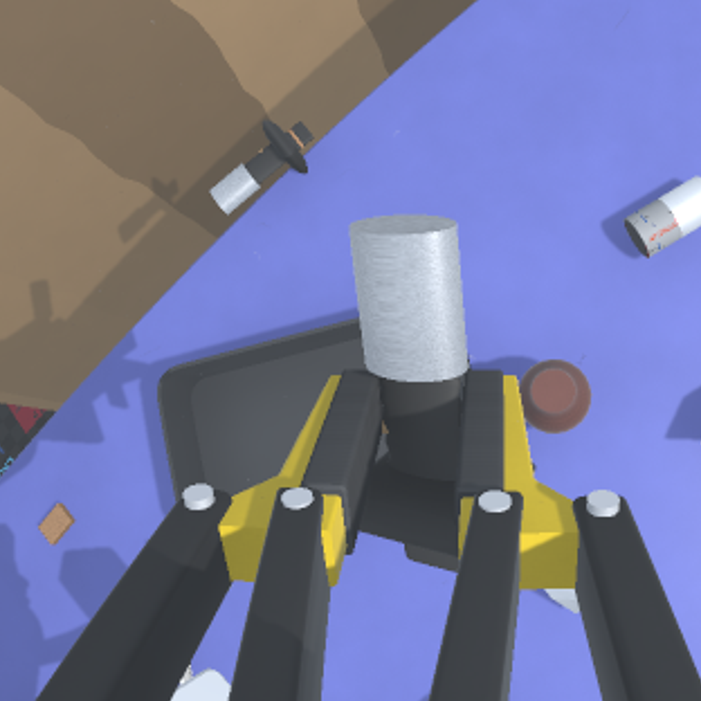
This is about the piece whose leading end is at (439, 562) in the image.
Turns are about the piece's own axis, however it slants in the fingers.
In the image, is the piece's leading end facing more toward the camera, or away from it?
away

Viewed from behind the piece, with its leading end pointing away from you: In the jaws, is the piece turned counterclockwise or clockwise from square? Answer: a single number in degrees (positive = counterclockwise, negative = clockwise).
-26
